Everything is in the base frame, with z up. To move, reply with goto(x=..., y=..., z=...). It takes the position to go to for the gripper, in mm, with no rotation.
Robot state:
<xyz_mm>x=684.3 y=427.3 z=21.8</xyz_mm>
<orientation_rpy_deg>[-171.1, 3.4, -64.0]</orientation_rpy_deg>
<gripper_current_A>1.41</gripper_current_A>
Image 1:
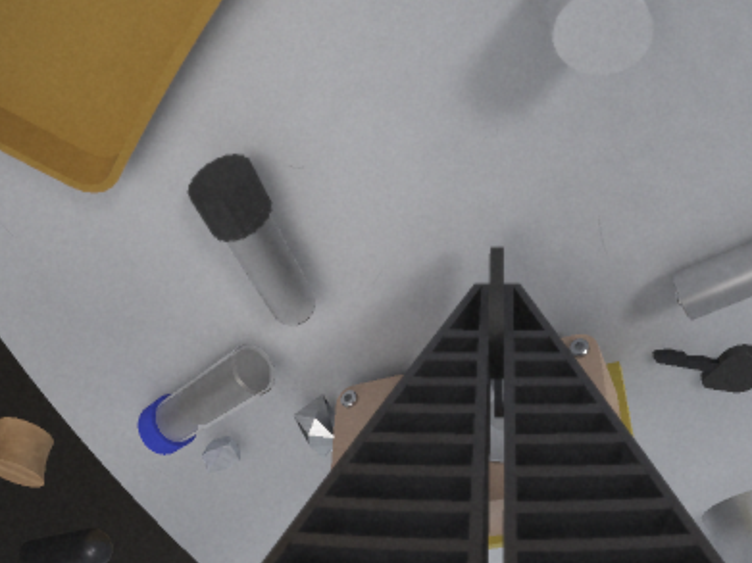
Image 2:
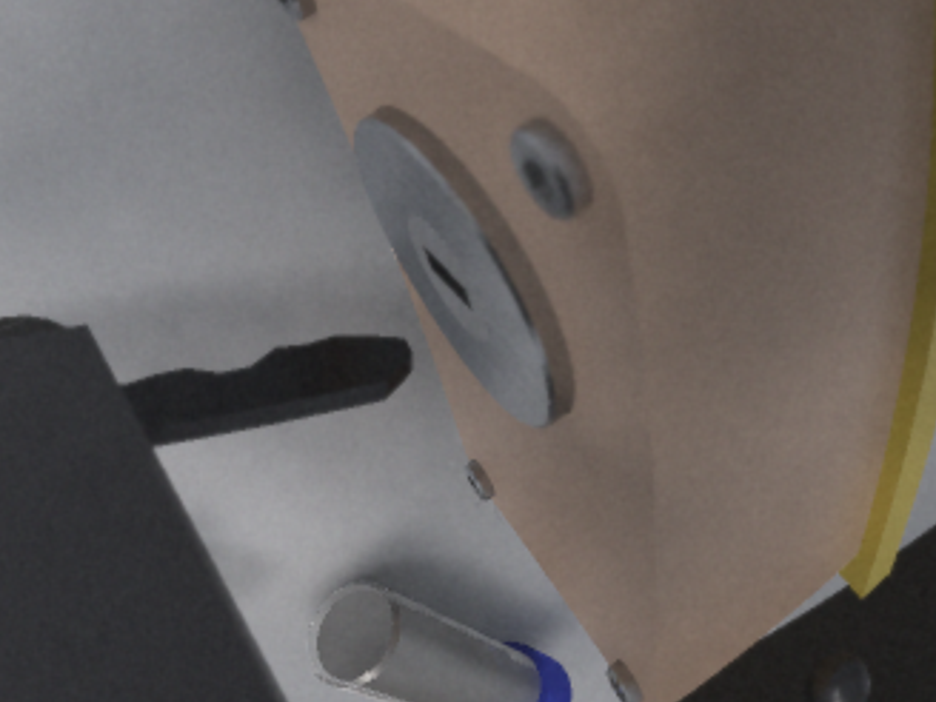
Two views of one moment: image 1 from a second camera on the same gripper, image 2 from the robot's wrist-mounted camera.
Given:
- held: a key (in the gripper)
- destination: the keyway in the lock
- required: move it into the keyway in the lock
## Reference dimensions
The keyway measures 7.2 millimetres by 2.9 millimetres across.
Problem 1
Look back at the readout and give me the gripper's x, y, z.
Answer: x=684.3 y=427.3 z=21.8
